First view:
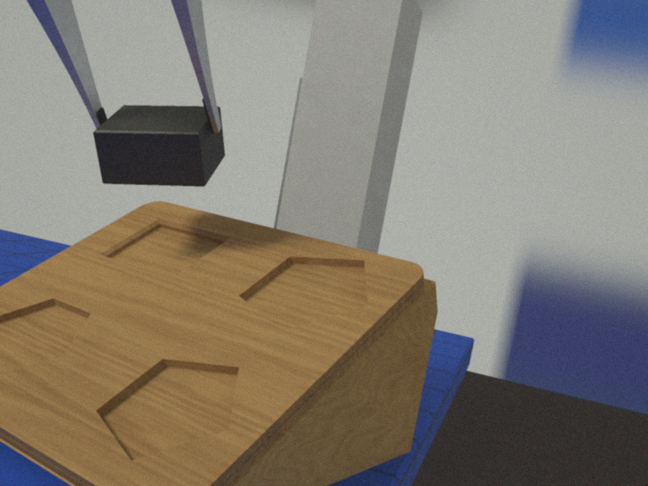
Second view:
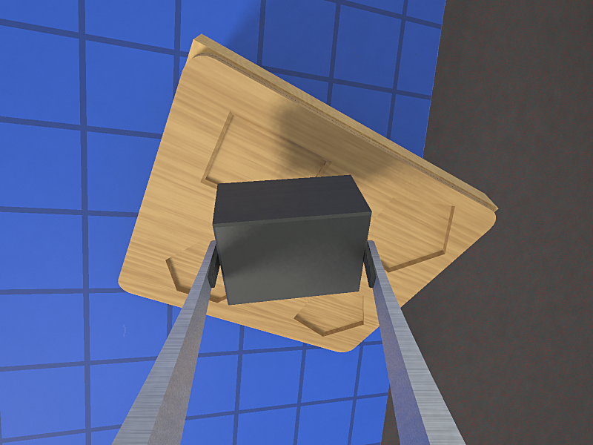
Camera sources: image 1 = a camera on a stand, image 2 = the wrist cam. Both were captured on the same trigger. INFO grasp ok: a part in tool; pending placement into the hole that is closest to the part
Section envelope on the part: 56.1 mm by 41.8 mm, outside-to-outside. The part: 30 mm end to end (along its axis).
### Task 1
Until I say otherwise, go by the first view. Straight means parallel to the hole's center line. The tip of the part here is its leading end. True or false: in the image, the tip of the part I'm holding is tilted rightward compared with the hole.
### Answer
False

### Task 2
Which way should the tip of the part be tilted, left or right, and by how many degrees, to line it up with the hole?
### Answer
Right, 5.8 degrees

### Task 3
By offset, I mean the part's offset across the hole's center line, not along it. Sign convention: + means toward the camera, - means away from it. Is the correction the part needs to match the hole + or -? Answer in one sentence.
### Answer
The correction is -.

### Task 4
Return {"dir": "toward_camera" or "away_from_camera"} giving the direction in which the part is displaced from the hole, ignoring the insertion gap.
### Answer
{"dir": "toward_camera"}

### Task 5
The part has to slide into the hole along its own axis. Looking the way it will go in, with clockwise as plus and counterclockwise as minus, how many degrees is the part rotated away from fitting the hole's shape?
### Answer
-28.7°

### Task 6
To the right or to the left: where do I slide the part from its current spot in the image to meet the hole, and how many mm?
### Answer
To the left, 11.5 mm

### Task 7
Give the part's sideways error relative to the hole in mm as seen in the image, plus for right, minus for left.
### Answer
+11.5 mm

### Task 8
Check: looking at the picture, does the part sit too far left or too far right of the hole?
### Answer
Too far right
